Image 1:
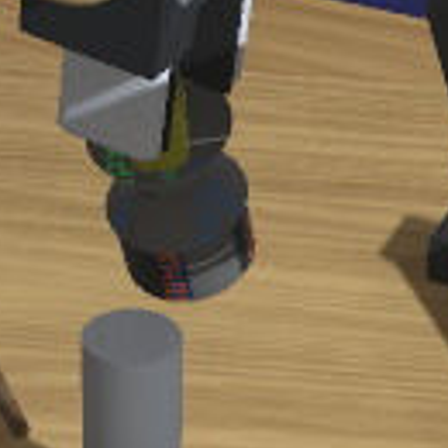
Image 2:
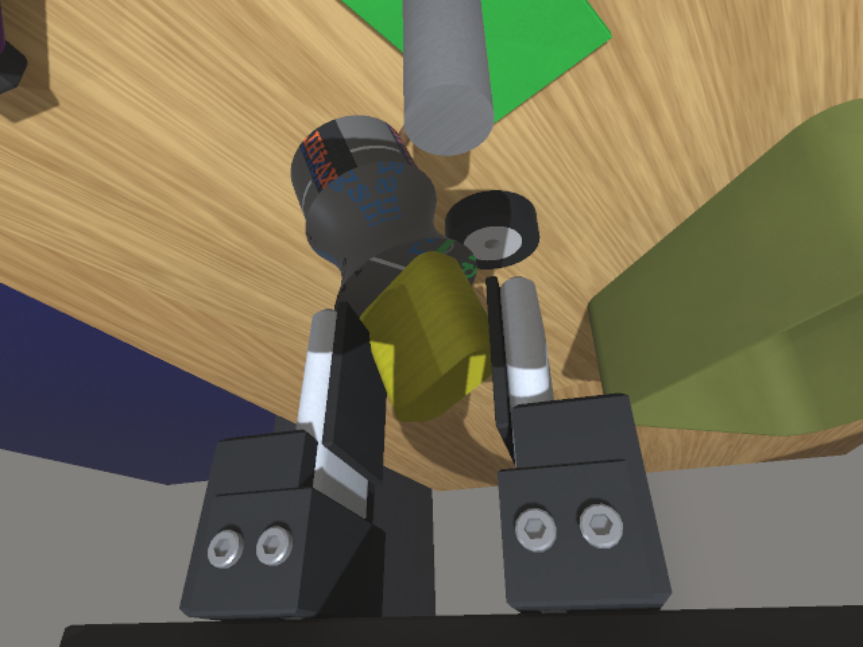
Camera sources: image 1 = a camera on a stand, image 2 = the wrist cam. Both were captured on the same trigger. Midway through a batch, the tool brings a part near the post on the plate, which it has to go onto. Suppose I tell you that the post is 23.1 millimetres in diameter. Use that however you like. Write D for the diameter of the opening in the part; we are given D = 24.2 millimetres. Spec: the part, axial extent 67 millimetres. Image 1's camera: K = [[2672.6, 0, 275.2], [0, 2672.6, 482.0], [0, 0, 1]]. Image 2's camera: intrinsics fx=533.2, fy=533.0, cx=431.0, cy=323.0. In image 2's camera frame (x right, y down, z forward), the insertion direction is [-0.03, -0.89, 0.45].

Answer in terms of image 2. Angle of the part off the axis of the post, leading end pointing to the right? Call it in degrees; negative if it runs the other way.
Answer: -20
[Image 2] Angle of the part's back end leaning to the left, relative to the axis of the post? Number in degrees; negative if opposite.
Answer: -20
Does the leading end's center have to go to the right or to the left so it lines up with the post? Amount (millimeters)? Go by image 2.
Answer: 25.5 mm right
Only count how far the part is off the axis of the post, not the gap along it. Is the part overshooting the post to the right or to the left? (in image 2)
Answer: left
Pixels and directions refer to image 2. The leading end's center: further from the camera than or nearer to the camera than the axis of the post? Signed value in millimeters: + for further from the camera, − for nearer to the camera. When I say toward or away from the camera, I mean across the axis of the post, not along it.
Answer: 7.6
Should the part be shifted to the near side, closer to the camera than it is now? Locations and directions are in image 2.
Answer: Yes
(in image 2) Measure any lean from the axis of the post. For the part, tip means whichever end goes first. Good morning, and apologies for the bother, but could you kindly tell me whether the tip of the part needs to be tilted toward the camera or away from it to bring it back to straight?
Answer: Toward
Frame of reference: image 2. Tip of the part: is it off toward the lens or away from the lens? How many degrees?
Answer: Away from the lens, 7°
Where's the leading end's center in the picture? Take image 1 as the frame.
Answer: [190, 251]
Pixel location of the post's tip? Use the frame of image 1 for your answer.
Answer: [131, 336]
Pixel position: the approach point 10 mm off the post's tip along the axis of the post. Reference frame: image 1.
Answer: [131, 299]
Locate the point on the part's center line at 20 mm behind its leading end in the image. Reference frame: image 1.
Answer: [176, 195]
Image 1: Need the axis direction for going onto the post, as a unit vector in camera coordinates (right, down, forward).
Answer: [-0.03, 0.80, 0.60]
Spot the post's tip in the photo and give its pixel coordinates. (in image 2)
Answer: [449, 122]
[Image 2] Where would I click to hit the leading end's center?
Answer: [349, 167]
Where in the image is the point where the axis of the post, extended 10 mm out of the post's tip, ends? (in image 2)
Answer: [450, 151]
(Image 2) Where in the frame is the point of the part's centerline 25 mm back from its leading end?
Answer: [381, 235]
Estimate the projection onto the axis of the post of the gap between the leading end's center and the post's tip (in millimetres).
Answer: 8.4
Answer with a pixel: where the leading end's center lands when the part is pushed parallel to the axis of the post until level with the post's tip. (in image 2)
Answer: [350, 143]
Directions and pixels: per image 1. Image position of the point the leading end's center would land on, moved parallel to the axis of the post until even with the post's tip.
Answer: [190, 282]
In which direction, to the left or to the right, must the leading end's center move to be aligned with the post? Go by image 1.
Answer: left
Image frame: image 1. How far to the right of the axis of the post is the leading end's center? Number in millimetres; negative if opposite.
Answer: 13.3
